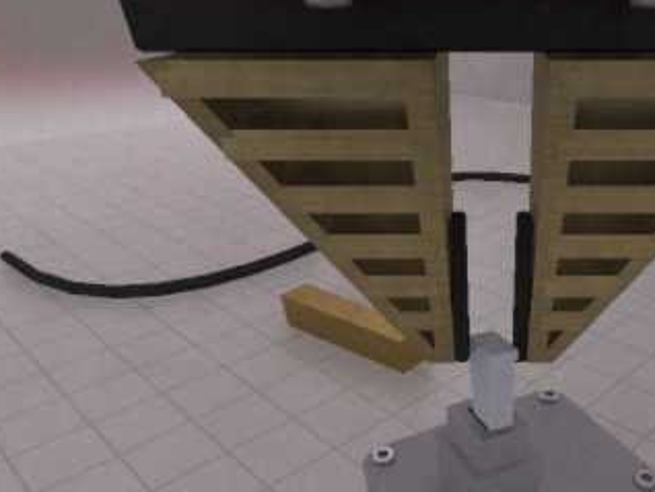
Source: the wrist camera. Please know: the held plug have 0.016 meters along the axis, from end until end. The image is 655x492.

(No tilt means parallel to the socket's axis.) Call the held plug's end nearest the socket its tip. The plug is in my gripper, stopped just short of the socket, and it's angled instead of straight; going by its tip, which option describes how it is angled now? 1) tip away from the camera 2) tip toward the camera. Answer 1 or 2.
2
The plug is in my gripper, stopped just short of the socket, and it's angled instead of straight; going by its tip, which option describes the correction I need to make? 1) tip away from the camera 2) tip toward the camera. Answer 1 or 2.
1
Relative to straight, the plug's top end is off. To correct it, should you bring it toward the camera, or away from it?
toward
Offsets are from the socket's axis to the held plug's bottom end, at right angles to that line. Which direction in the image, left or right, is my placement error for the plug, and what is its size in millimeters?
Right, 1.0 mm
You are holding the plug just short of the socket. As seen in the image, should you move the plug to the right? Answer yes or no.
No
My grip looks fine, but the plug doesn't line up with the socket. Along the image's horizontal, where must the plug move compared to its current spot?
To the left of it.
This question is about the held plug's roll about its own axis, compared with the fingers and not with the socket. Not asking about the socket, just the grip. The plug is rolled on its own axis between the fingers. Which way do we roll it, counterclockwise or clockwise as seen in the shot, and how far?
Clockwise, 27°
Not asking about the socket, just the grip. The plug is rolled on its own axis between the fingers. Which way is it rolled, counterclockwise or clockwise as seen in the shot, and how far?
Counterclockwise, 27°
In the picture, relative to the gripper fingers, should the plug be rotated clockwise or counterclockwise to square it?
It should be rotated clockwise.
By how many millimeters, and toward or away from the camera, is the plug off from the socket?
1.9 mm toward the camera.
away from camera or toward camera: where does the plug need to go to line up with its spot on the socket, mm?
away from camera, 1.9 mm
